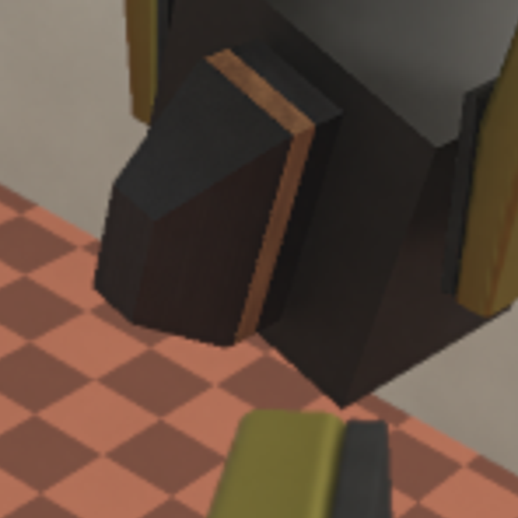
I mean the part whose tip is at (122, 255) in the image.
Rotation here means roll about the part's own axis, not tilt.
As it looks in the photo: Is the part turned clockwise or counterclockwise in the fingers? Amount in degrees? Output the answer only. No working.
Clockwise, 13.6 degrees
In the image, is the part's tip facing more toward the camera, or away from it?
Toward
